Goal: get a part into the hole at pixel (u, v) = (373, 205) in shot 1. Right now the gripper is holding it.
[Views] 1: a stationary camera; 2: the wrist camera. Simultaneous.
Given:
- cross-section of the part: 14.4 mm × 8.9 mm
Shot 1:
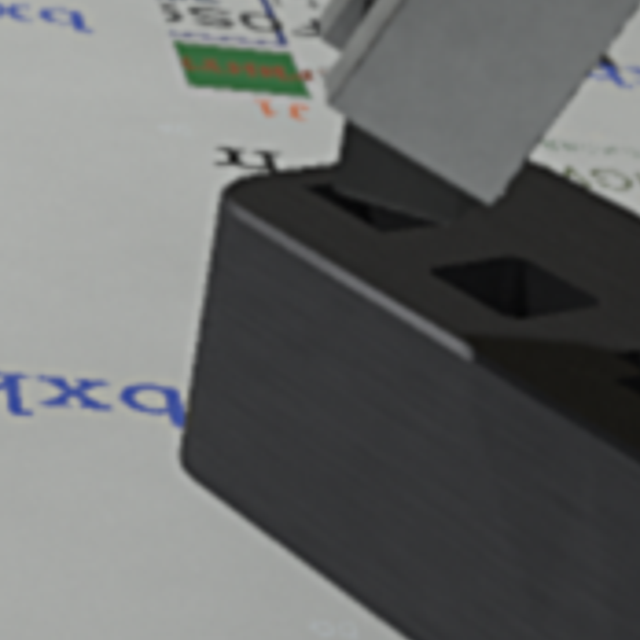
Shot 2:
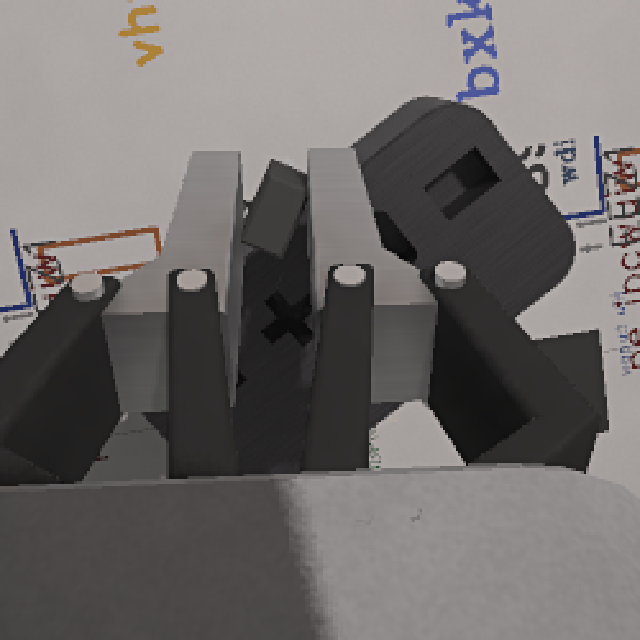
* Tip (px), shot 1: (406, 200)
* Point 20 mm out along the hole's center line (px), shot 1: (399, 57)
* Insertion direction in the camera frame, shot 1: [-0.14, 0.92, 0.36]
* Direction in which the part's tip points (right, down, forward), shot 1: [-0.14, 0.92, 0.36]
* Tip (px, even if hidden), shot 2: (276, 195)
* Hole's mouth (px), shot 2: (462, 183)
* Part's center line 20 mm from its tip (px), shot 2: (275, 213)
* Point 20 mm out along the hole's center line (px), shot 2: (482, 198)
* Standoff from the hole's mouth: 18 mm
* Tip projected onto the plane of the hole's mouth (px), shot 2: (277, 183)
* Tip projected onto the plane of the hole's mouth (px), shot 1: (379, 344)
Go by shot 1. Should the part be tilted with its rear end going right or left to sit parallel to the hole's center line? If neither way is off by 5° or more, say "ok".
ok
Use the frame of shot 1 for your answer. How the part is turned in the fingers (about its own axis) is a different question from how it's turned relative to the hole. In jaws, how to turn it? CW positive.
-25°
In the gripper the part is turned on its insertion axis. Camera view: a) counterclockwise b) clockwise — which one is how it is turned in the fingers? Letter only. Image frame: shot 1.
b
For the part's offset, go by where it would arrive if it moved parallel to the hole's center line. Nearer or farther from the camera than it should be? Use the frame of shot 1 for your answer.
nearer
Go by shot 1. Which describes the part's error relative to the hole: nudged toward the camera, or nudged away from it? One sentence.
It's nudged toward the camera.
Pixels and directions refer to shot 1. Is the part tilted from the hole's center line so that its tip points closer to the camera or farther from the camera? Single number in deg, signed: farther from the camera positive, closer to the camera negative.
0
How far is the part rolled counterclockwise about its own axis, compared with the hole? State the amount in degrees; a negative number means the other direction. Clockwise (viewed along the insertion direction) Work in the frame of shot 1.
27
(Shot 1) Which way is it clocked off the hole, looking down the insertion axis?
Counterclockwise
